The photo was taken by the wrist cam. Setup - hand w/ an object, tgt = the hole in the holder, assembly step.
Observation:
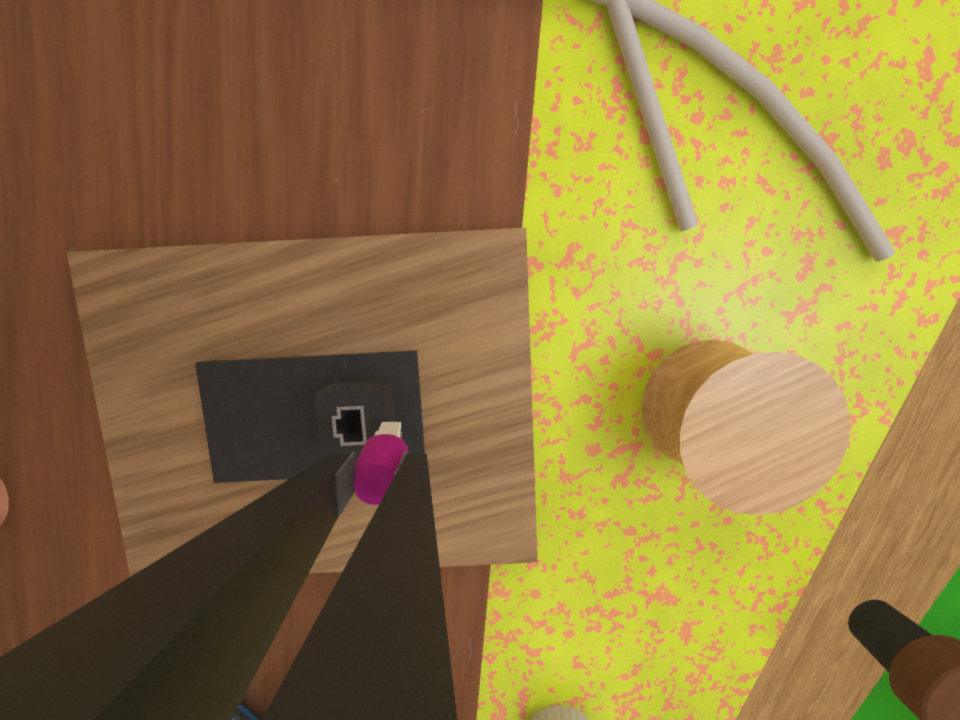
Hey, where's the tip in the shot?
[392, 437]
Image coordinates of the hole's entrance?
[351, 425]
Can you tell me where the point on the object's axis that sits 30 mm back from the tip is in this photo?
[378, 477]
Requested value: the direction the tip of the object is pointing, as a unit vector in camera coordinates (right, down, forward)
[-0.05, -0.23, 0.97]
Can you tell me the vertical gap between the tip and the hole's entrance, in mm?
3.9 mm
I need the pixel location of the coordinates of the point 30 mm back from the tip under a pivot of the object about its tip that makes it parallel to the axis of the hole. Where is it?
[373, 471]
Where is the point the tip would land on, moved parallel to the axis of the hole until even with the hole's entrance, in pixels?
[394, 433]
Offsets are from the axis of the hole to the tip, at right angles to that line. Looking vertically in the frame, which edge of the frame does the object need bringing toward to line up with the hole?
The top edge
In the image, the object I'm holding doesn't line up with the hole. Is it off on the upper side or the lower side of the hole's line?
lower
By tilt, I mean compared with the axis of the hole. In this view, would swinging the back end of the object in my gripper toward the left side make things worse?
No
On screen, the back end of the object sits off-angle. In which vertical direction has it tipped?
Down
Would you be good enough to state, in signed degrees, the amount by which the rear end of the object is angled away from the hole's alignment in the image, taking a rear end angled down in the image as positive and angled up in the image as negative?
+4°
